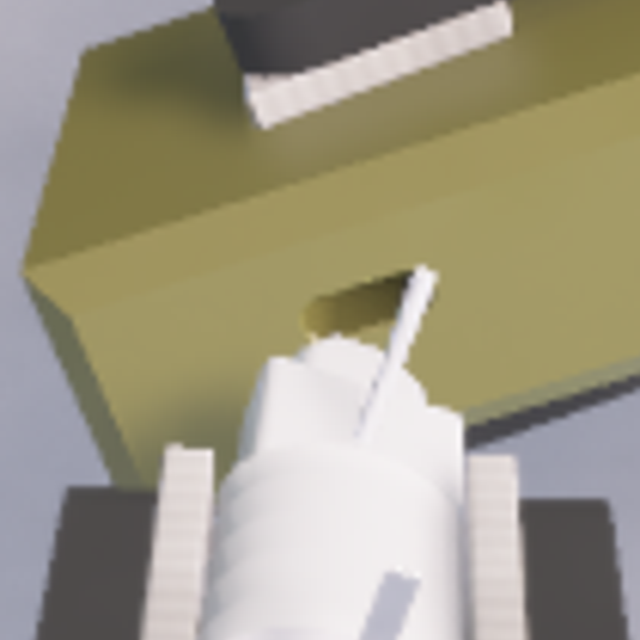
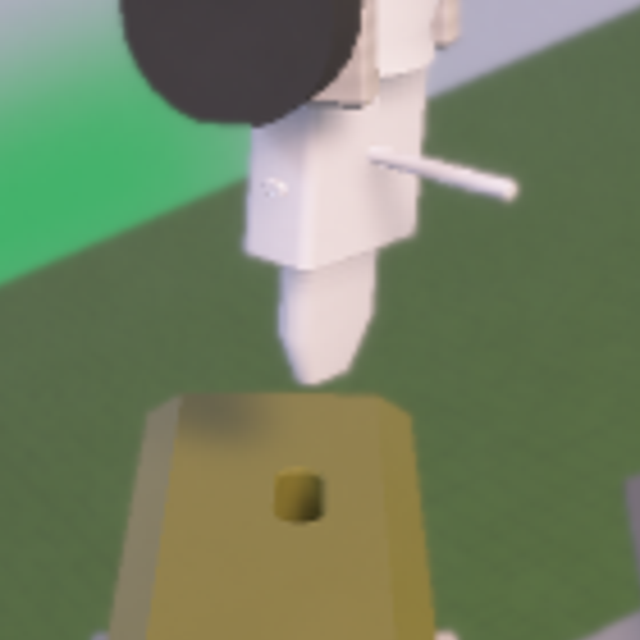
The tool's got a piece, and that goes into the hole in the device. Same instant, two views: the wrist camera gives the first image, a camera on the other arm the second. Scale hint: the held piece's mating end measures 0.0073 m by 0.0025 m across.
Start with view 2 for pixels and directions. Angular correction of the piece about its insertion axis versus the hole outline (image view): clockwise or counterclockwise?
counterclockwise
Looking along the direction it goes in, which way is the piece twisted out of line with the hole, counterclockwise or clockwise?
It's twisted 38° clockwise out of line.
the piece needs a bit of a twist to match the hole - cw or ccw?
ccw
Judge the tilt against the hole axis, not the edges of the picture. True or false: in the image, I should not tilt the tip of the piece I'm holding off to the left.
True
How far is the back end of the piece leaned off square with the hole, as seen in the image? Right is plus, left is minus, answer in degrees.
3°
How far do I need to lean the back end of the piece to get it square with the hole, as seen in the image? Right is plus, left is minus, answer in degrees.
-3°
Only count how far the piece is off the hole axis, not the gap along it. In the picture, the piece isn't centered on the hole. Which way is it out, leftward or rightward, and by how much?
Rightward, 1.3 mm
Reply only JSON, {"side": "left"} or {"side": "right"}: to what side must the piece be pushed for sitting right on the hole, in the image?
{"side": "left"}
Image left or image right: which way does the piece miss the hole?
Image right
